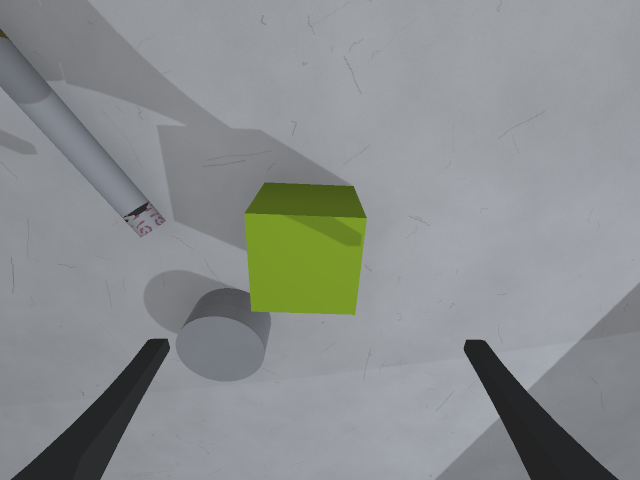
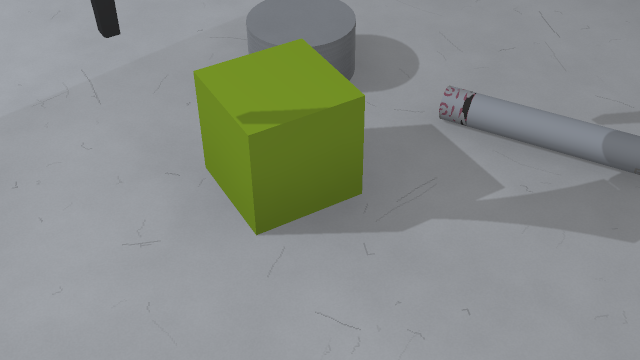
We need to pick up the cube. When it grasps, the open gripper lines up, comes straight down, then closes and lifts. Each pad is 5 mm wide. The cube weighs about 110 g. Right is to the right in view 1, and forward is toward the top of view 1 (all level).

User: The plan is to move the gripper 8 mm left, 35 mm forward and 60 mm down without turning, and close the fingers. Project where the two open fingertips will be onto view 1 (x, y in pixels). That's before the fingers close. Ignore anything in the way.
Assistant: (194, 192) and (406, 194)

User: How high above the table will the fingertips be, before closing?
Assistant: 26 mm

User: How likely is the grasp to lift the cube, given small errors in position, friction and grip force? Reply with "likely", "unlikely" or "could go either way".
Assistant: could go either way

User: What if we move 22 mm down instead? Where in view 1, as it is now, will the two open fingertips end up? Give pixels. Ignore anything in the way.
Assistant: (193, 303) and (440, 304)

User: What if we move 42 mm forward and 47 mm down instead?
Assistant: (197, 184) and (436, 186)
